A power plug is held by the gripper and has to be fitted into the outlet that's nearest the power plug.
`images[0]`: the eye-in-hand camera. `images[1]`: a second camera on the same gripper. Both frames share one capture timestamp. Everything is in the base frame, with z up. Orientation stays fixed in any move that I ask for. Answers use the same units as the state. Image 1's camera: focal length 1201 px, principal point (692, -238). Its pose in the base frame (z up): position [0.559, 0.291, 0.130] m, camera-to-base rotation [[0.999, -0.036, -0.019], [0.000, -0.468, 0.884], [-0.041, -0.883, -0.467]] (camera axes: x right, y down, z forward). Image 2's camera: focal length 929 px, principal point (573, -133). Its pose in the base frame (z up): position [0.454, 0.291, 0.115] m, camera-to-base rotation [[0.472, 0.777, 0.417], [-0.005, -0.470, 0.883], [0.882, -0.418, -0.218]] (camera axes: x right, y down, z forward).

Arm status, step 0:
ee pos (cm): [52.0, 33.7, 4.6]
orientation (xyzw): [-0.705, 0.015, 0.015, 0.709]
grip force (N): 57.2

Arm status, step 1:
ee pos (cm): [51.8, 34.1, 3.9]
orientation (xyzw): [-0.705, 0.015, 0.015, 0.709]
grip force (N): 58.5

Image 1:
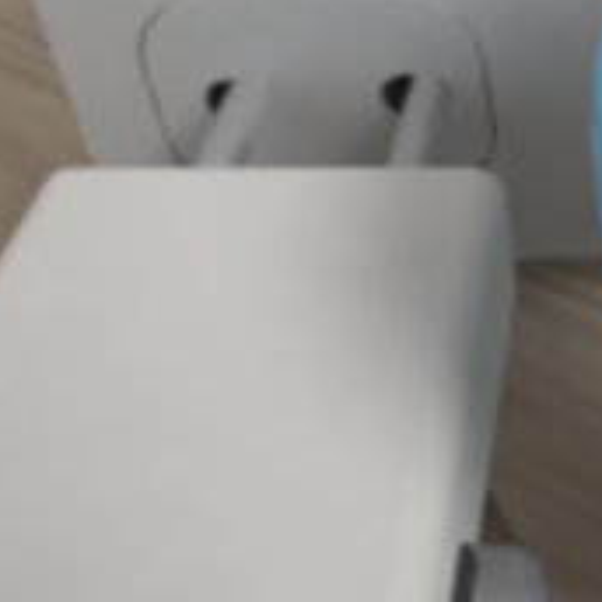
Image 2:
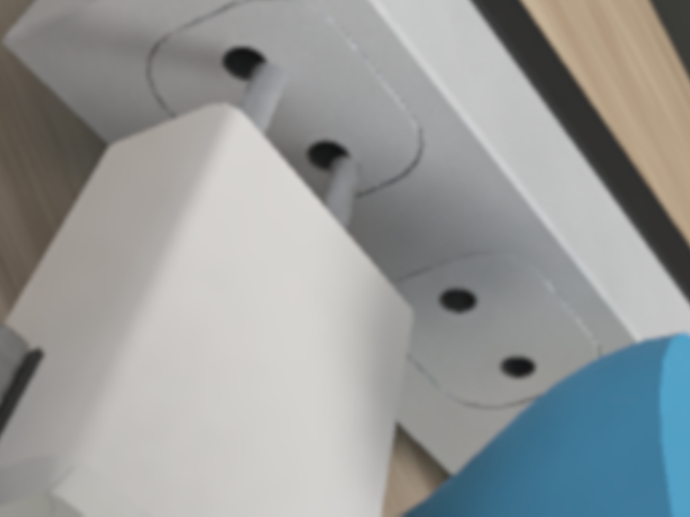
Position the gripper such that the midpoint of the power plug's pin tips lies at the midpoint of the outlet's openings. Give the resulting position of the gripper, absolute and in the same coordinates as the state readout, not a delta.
[51.5, 34.1, 3.7]
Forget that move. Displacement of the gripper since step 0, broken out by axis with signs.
[-0.2, 0.4, -0.7]
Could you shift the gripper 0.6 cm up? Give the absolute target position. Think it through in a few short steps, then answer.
Now at [51.8, 34.1, 3.9]
Move by [0.0, 0.0, 0.6]
x: 51.8 + 0.0 = 51.8
y: 34.1 + 0.0 = 34.1
z: 3.9 + 0.6 = 4.5
=> [51.8, 34.1, 4.5]
